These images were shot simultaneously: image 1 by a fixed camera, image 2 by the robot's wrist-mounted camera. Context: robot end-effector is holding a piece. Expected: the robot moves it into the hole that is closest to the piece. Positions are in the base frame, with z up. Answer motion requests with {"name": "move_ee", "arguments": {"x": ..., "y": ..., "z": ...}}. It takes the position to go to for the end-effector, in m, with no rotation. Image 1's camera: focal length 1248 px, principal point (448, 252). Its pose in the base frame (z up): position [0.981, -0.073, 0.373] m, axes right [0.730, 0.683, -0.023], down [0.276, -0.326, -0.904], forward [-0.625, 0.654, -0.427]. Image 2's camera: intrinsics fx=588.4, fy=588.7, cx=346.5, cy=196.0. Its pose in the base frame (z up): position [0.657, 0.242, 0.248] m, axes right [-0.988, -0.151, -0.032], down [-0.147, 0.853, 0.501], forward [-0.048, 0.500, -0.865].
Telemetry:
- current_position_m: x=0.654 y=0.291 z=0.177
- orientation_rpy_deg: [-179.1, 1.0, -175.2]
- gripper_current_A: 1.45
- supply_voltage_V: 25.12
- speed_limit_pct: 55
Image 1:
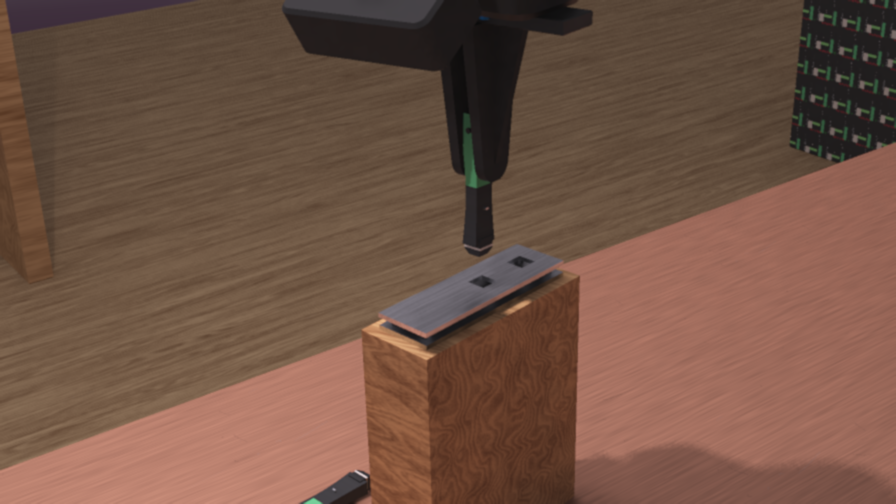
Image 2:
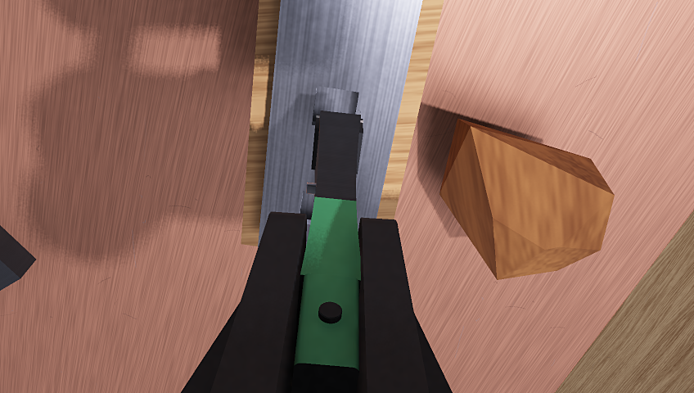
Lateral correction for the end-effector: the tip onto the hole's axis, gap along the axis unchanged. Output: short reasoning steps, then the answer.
Now at x=0.654 y=0.291 z=0.177
Move by x=0.001 y=0.001 z=0.000
x: 0.654 + 0.001 = 0.655
y: 0.291 + 0.001 = 0.292
z: 0.177 + 0.000 = 0.177
Final answer: {"name": "move_ee", "arguments": {"x": 0.655, "y": 0.292, "z": 0.177}}
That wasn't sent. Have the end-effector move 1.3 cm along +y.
{"name": "move_ee", "arguments": {"x": 0.654, "y": 0.304, "z": 0.177}}
